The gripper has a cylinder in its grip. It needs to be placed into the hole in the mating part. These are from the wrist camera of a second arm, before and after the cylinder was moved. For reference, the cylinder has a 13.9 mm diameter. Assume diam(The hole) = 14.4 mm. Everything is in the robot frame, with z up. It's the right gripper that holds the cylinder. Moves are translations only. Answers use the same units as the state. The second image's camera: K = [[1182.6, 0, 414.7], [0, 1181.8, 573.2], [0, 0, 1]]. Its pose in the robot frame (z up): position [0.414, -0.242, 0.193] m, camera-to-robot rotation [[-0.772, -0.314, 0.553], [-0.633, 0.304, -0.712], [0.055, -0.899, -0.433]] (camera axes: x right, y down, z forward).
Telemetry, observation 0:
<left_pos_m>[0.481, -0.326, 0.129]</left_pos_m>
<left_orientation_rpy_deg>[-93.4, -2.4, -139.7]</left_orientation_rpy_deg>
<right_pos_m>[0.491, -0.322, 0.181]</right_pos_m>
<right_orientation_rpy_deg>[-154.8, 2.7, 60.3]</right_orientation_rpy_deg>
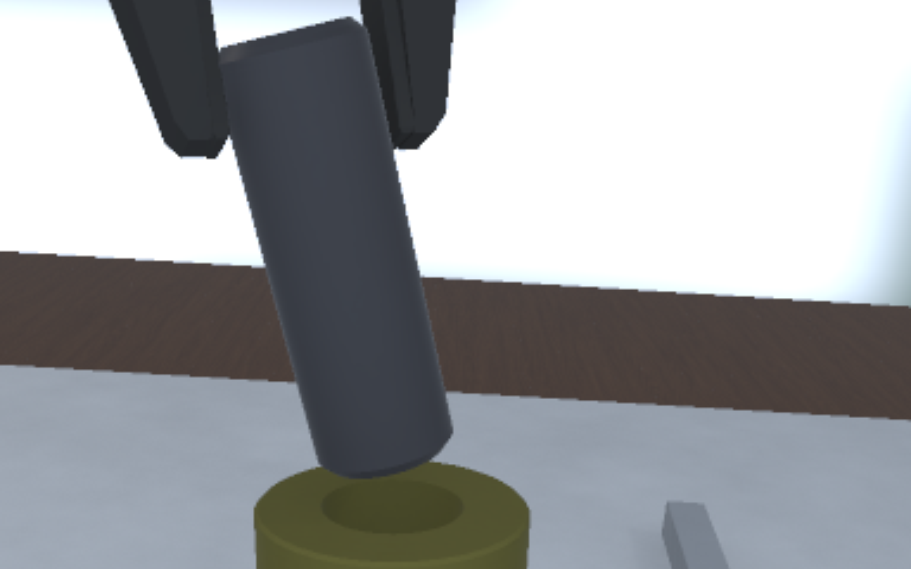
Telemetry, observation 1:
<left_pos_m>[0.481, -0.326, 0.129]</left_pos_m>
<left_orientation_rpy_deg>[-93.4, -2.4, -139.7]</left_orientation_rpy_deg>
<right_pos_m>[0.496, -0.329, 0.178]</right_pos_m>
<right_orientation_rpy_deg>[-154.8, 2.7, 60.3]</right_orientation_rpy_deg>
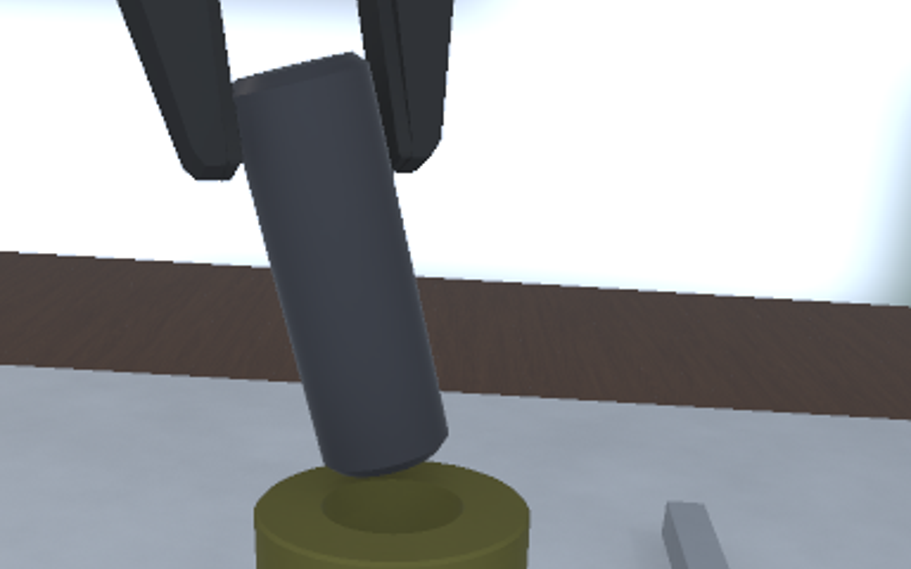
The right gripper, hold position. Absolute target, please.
[0.496, -0.329, 0.178]

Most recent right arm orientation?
[-154.8, 2.7, 60.3]
